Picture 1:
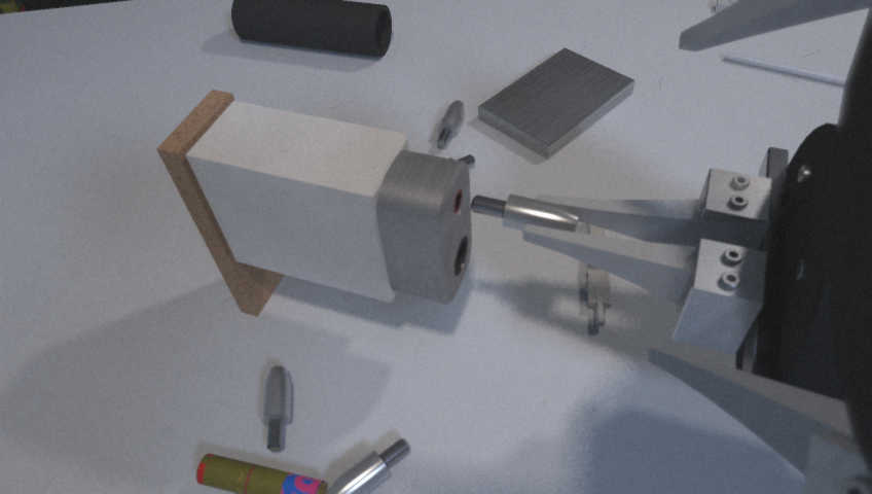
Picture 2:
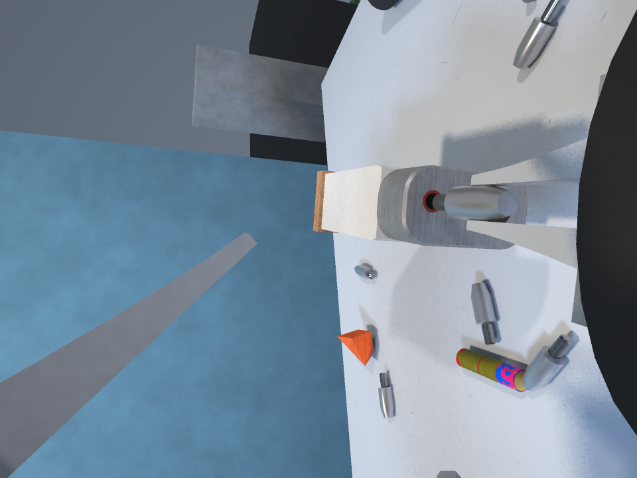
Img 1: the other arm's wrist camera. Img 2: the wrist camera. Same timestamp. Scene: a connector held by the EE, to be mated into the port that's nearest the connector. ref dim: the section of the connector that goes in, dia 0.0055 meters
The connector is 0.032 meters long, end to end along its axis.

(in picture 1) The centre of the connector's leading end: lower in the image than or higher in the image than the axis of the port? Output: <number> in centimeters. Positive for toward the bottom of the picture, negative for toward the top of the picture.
0.0
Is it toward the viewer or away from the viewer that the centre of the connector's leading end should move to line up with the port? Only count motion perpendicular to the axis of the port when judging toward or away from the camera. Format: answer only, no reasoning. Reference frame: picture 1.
away
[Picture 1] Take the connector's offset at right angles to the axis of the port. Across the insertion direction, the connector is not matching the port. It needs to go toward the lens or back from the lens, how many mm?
Back from the lens, 1 mm.
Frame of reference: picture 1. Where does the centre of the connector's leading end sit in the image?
(472, 202)
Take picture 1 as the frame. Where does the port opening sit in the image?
(458, 200)
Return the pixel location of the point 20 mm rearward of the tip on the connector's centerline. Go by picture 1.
(536, 216)
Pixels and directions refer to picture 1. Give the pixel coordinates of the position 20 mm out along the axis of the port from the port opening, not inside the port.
(520, 214)
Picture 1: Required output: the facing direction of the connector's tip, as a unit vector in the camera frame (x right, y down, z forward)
[-0.94, -0.23, 0.26]
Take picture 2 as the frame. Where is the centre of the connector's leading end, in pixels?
(438, 202)
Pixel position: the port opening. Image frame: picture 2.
(432, 201)
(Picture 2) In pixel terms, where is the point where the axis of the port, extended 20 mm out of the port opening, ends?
(469, 201)
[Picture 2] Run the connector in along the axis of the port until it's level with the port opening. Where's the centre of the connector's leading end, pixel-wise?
(430, 202)
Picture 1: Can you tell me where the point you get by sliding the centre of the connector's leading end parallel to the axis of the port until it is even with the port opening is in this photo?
(457, 199)
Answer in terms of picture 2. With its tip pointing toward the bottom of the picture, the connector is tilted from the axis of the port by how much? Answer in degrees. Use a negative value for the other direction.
0
